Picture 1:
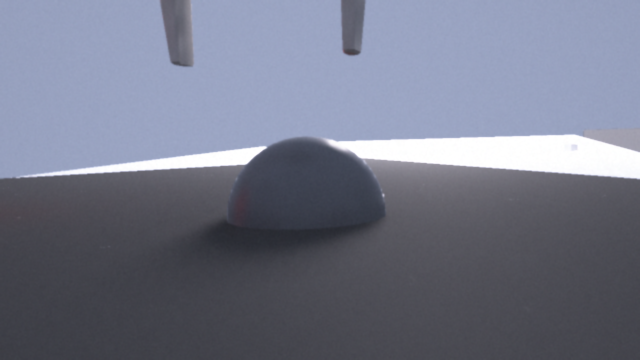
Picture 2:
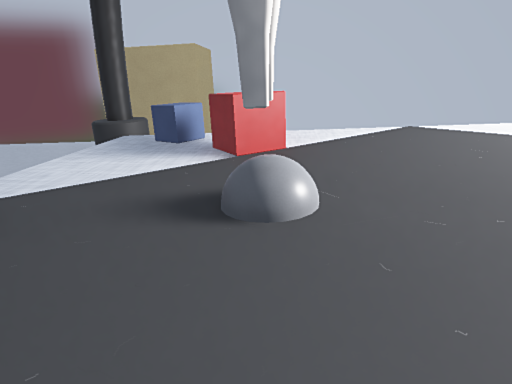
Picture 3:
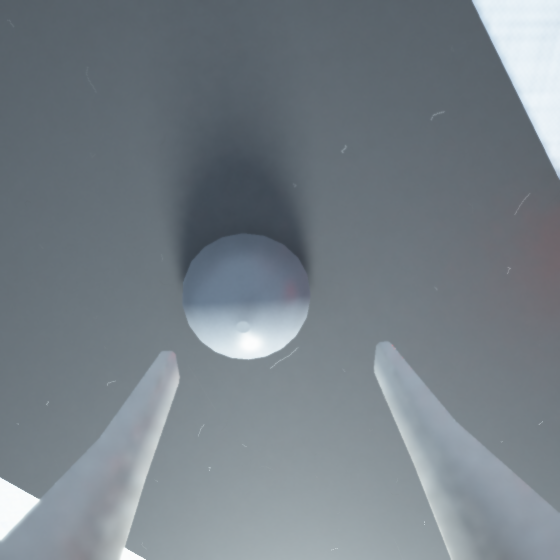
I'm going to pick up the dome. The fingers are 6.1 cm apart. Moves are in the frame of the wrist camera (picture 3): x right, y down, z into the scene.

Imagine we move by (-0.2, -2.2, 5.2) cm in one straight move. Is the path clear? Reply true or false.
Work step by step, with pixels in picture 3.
Path of the gripper's tip: (276, 361) to (273, 285)
Height above the table: 5.7 cm to 0.0 cm
After 3.4 cm, a finger hits the dome at (199, 320).
Answer: false

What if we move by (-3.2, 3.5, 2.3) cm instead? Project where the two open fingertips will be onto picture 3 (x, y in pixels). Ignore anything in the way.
(111, 443) and (274, 436)
